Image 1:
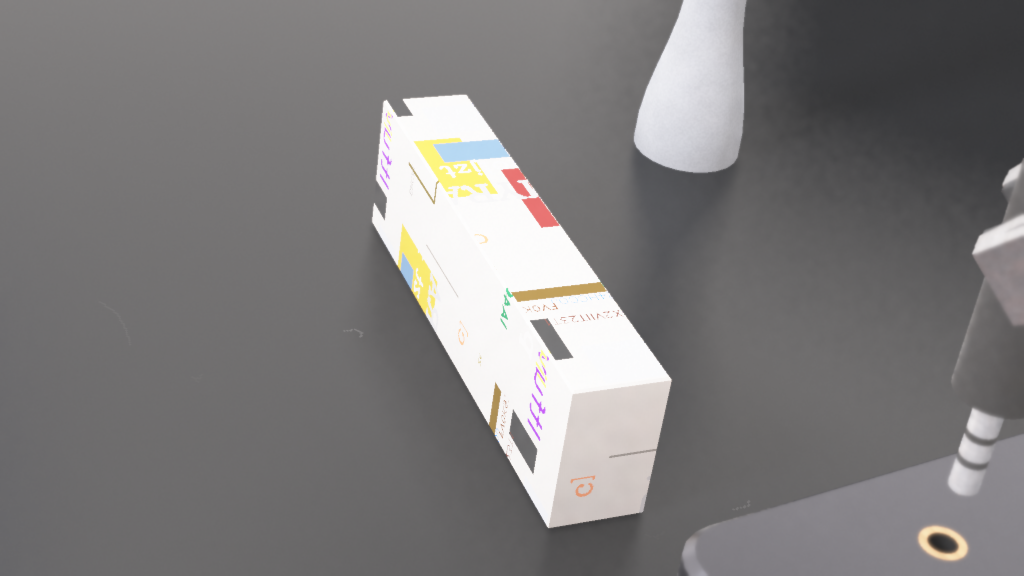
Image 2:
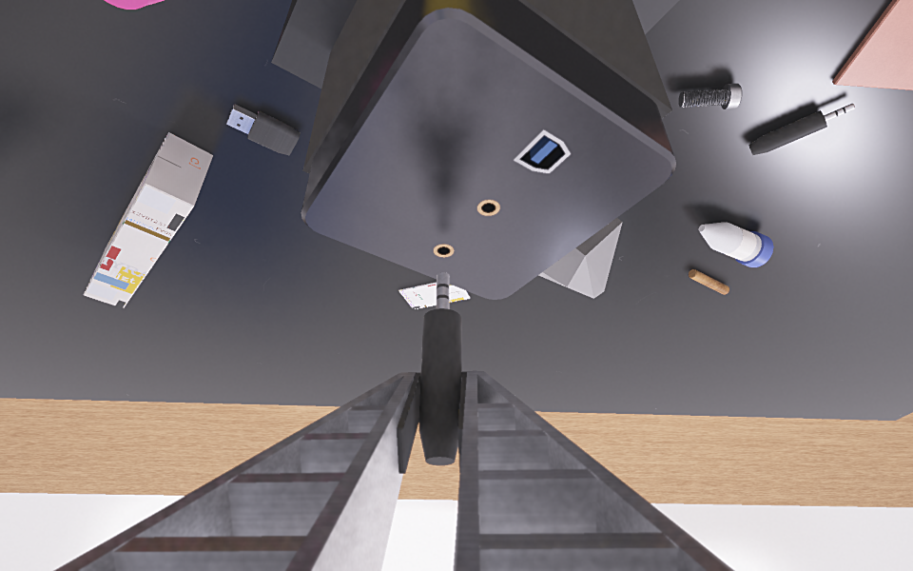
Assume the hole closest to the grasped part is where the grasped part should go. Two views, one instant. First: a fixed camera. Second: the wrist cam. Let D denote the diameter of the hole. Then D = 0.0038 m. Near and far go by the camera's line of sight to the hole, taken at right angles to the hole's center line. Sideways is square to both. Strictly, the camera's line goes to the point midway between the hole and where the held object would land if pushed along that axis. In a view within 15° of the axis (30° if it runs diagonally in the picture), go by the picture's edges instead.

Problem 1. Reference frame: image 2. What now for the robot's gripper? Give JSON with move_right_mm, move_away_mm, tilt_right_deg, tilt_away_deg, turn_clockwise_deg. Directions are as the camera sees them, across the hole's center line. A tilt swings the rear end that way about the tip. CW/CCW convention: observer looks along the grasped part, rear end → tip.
{"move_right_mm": 0.1, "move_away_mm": 0.1, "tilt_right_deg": 0, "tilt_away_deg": 0, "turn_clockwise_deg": 0}
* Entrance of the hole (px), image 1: [942, 543]
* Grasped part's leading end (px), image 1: [962, 489]
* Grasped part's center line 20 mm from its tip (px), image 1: [1011, 347]
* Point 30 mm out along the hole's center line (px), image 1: [1014, 334]
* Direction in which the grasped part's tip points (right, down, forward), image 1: [-0.13, 0.82, 0.55]
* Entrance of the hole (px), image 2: [443, 250]
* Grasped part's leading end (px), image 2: [443, 274]
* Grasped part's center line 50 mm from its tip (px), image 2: [440, 460]
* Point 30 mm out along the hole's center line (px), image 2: [442, 345]
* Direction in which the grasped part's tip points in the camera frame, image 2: [0.00, -0.83, 0.56]
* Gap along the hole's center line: 8 mm
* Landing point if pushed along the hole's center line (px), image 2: [443, 250]
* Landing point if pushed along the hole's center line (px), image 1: [943, 543]
